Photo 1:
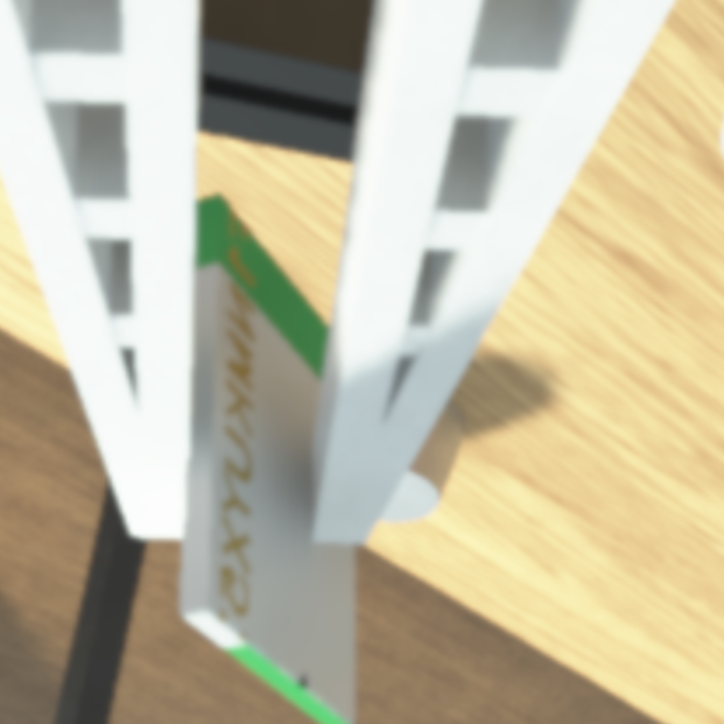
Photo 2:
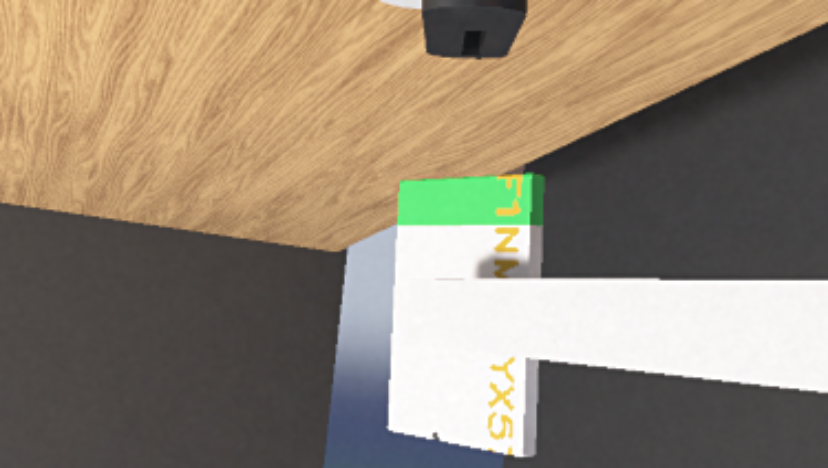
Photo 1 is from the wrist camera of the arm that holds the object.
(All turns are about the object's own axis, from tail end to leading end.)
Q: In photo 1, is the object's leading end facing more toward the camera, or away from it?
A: Away
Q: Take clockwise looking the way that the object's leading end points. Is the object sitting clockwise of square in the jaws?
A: No
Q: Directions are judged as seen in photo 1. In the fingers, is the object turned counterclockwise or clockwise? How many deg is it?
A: 28.2 degrees counterclockwise
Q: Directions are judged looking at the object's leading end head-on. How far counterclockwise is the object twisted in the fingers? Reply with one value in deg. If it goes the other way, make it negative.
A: -28.2
